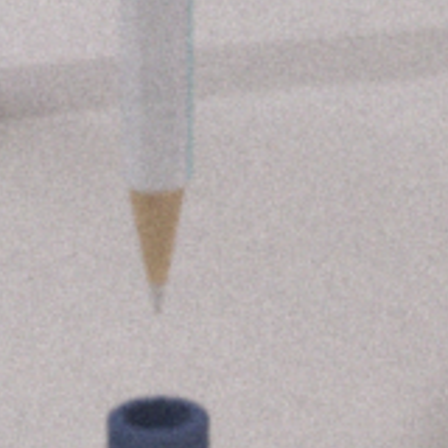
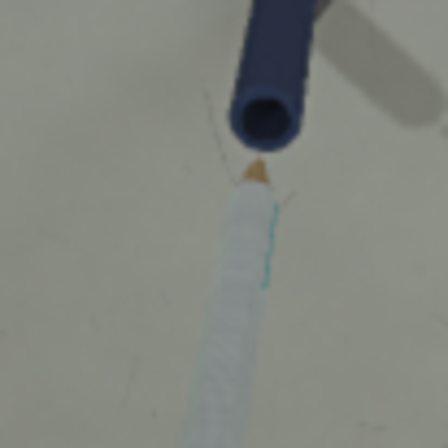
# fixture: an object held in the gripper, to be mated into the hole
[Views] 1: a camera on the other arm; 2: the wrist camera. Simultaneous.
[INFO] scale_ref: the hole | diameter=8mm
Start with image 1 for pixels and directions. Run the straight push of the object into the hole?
Yes. It's lined up and straight, so guide it straight in.
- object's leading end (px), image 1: (157, 313)
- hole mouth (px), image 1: (157, 415)
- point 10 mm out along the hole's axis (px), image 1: (157, 333)
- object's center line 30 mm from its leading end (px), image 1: (155, 43)
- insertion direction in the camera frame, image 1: [0.08, 0.86, 0.50]
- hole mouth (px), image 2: (265, 119)
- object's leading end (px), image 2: (259, 154)
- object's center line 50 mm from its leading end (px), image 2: (230, 329)
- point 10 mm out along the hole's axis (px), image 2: (260, 147)
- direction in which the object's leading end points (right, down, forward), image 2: [0.00, -0.40, 0.92]
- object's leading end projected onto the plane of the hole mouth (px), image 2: (265, 120)
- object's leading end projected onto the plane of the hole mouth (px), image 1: (158, 415)
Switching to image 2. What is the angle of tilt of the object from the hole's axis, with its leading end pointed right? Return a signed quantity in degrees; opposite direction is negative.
0
